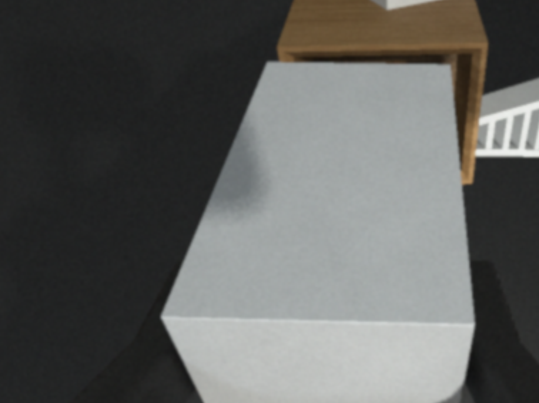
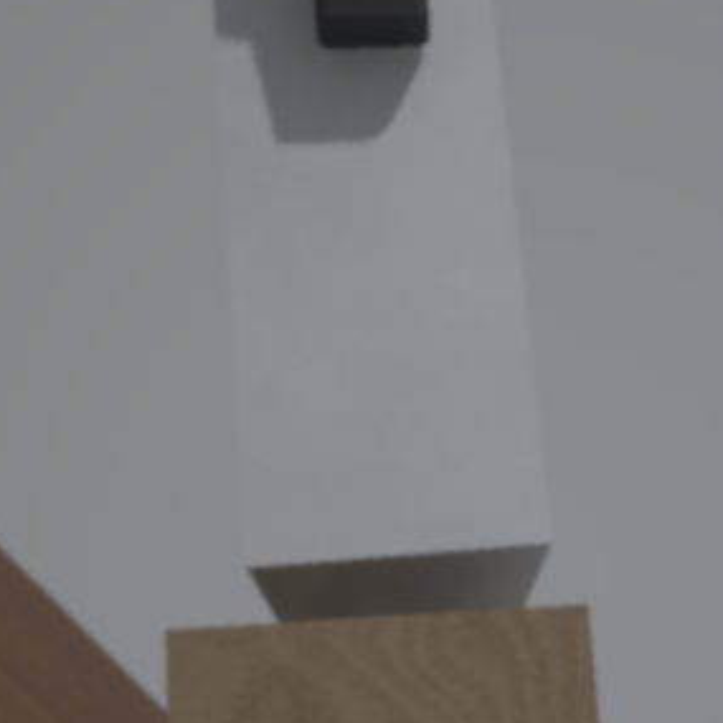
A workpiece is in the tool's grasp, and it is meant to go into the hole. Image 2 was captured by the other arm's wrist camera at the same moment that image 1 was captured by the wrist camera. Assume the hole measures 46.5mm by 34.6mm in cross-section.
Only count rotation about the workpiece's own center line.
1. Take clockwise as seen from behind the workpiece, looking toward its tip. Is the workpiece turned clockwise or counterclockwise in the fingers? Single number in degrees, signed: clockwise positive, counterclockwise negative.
0
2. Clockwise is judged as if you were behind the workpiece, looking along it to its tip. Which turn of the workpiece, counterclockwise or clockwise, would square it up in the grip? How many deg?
0°
